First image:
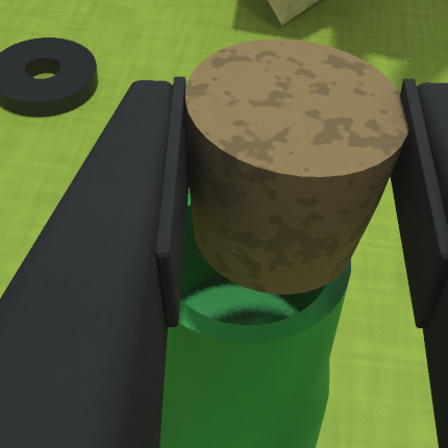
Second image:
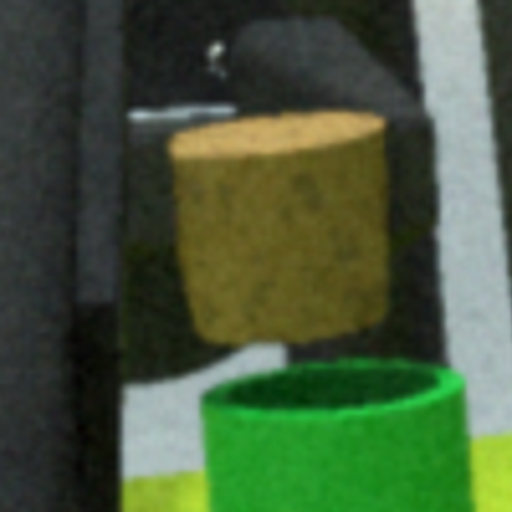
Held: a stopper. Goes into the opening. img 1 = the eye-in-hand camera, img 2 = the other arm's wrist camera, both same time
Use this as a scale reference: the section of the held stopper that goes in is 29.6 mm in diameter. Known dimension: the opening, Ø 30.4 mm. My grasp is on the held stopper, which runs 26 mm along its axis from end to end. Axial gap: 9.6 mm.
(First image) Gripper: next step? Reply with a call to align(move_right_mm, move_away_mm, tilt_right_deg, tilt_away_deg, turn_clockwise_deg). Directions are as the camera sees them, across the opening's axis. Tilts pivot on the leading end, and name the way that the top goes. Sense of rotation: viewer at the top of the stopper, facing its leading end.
align(-4.4, 2.7, -3, -3, 0)
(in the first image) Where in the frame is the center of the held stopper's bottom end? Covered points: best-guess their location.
(274, 230)
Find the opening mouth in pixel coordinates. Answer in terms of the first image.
(246, 252)
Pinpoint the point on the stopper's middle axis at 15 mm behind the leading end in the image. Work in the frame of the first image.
(286, 162)
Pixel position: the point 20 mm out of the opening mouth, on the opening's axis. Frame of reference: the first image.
(252, 171)
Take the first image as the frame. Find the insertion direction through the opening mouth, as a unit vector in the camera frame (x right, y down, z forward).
[-0.05, 0.69, 0.72]
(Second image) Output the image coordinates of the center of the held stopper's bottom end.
(291, 320)
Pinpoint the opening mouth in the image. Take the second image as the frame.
(331, 388)
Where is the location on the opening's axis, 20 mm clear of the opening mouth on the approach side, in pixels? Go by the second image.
(320, 246)
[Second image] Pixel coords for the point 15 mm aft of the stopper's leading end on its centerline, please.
(279, 215)
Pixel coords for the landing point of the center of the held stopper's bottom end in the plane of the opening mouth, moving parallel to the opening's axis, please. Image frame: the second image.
(296, 388)
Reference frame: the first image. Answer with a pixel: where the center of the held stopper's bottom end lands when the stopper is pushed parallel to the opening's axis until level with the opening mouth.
(270, 266)
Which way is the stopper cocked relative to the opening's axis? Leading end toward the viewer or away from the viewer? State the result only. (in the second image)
Away
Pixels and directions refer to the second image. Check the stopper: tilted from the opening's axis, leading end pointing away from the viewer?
Yes
